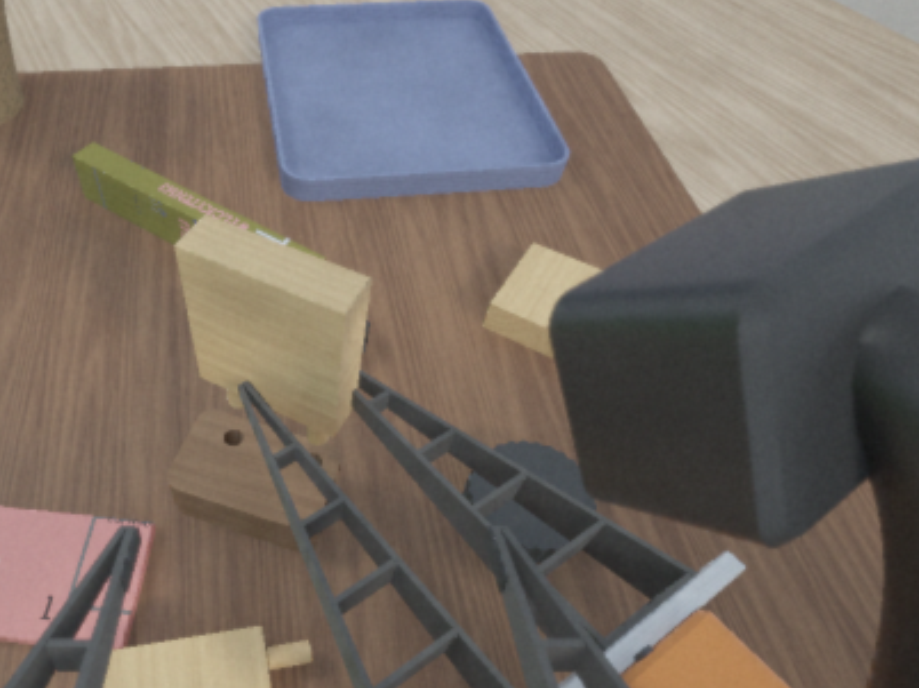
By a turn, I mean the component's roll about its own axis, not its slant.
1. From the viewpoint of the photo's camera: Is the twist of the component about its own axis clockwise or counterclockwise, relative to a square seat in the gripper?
counterclockwise
